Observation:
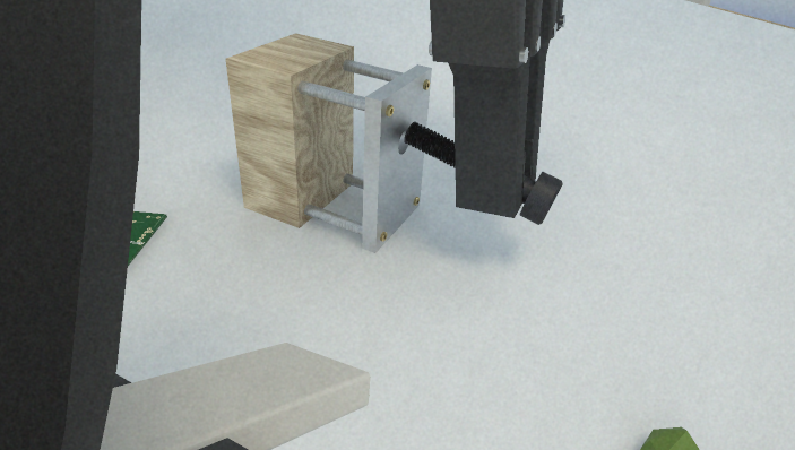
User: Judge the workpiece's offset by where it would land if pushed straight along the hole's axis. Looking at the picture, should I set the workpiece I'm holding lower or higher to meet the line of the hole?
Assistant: lower
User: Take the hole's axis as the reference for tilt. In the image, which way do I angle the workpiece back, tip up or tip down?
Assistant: Tip down
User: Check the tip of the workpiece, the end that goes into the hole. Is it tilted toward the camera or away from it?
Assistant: Toward the camera
